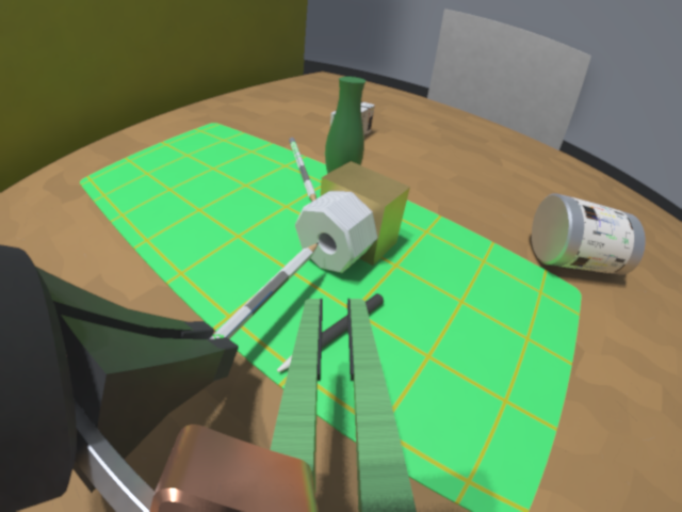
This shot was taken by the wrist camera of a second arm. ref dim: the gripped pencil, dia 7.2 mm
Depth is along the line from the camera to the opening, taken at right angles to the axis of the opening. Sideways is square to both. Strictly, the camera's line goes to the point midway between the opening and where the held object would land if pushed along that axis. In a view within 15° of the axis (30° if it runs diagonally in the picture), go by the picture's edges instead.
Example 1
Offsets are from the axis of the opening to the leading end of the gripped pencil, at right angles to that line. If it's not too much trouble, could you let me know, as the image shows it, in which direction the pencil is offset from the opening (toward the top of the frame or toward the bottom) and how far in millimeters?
Toward the top of the frame, 3.4 mm
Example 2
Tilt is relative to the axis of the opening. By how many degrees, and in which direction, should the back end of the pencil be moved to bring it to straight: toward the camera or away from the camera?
4.9°, away from the camera
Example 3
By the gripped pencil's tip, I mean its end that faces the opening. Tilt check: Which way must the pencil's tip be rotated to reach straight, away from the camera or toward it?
The tip must be rotated 4.9° toward the camera.
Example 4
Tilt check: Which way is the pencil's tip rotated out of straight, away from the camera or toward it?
The tip is rotated 4.9° away from the camera.
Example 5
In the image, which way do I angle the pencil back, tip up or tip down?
Tip down
